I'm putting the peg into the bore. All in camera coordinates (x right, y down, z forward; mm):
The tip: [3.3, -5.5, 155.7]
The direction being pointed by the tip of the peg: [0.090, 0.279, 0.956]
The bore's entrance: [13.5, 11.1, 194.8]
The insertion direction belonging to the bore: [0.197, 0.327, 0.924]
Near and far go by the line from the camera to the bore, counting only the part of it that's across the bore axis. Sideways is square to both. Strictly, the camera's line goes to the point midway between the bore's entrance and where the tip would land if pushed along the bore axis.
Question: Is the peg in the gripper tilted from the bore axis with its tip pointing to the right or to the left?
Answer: Left
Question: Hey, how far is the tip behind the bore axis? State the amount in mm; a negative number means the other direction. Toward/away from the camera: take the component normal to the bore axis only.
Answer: +3.1
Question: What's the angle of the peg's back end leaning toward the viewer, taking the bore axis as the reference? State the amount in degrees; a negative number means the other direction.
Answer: +5
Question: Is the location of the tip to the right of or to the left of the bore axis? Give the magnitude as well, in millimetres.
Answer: Left, 0.4 mm
